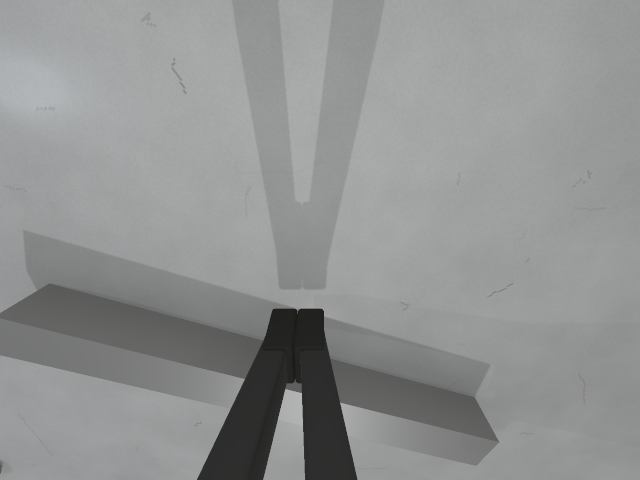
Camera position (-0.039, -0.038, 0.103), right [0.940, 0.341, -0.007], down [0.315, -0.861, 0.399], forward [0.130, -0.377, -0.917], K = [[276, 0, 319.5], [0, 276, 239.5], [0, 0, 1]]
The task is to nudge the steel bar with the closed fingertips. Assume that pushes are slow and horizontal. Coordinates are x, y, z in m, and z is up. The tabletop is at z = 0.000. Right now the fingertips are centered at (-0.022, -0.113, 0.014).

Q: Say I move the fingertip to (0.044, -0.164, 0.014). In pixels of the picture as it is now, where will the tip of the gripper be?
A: (390, 435)

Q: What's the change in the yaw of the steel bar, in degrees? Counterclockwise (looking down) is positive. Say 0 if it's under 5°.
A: -15

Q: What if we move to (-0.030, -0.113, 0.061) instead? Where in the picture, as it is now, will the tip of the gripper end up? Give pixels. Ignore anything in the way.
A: (253, 442)
